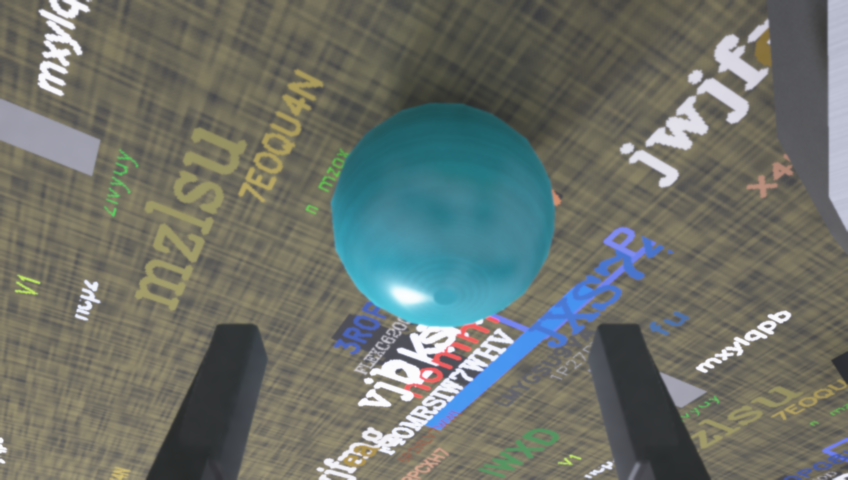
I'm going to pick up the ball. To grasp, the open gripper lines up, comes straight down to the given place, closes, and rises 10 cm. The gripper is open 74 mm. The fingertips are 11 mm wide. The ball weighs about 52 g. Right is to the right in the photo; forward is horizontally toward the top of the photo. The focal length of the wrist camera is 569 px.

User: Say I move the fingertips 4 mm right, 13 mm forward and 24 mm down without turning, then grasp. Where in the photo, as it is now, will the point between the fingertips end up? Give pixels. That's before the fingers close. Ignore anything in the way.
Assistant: (444, 229)

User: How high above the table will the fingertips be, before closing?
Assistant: 33 mm

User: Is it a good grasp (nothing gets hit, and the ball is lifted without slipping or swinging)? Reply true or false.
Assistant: true
